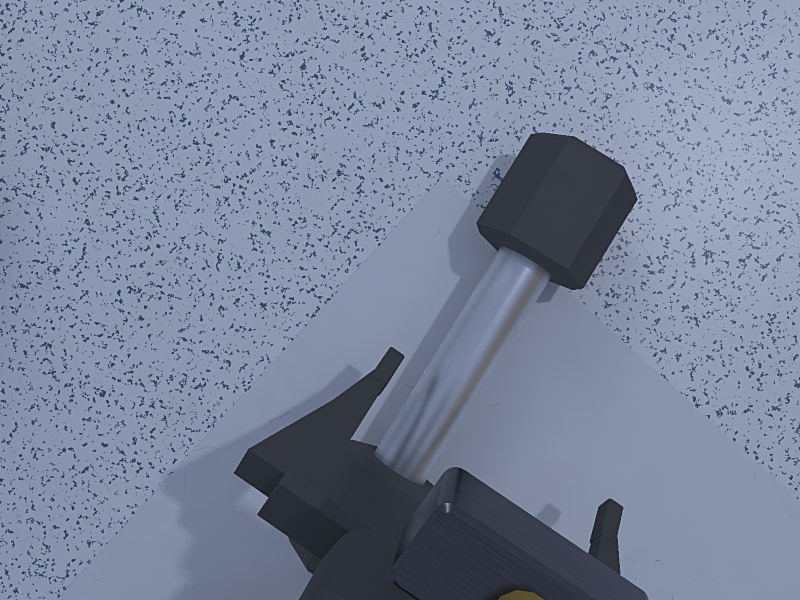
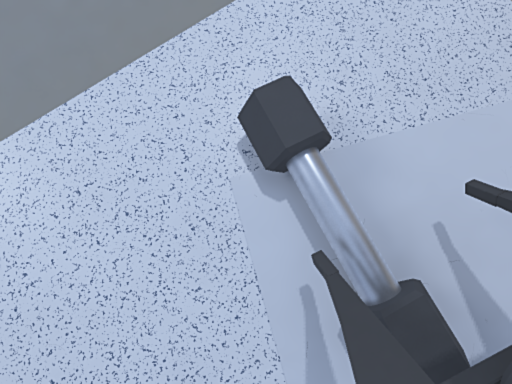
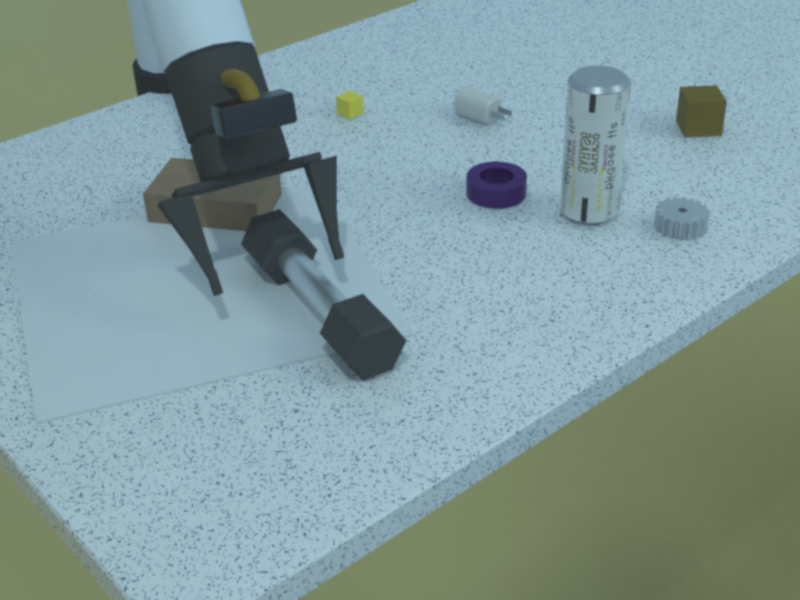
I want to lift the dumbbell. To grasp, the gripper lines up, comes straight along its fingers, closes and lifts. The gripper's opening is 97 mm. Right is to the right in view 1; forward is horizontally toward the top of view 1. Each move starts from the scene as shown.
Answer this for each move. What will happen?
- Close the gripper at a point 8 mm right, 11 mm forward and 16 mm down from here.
It's held firmly, and lifts cleanly.
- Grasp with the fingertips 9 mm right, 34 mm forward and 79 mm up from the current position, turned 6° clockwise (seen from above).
The fingers miss it, and close on air.
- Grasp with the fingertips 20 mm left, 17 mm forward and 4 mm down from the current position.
It slips out of the fingers as they lift.
